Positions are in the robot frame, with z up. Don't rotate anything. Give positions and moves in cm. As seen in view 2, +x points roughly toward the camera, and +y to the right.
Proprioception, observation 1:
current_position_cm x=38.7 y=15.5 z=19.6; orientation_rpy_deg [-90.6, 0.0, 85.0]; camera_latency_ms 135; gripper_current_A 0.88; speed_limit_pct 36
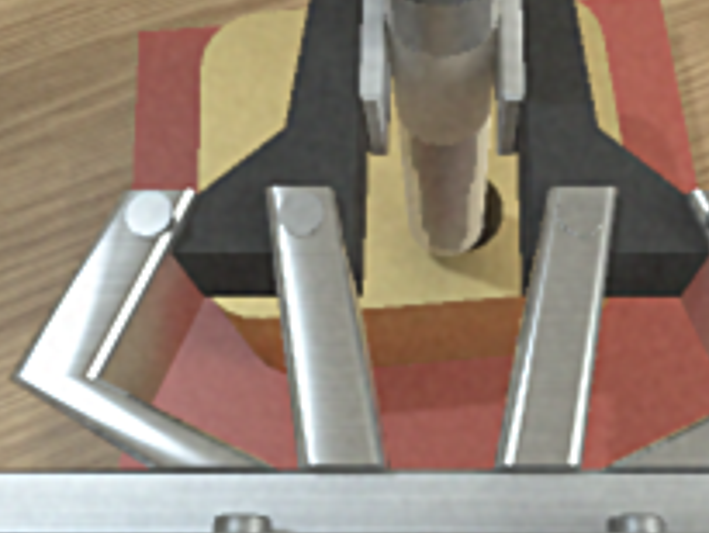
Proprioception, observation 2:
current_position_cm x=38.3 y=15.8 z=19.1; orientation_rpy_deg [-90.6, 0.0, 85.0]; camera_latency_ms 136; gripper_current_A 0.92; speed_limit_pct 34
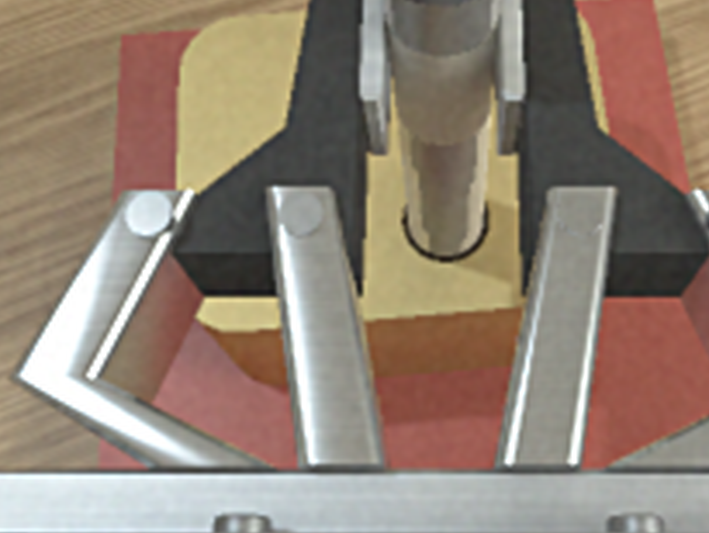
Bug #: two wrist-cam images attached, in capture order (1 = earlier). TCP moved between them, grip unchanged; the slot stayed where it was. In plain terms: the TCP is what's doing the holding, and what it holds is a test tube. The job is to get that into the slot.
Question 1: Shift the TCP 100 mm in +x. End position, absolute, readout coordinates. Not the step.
x=48.3 y=15.8 z=19.1
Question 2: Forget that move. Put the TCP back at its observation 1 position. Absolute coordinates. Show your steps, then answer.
Now at x=38.3 y=15.8 z=19.1
Move by x=0.4 y=-0.3 z=0.5
x: 38.3 + 0.4 = 38.7
y: 15.8 - 0.3 = 15.5
z: 19.1 + 0.5 = 19.6
Answer: x=38.7 y=15.5 z=19.6
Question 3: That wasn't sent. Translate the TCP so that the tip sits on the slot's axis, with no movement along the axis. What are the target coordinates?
x=38.2 y=15.8 z=19.1
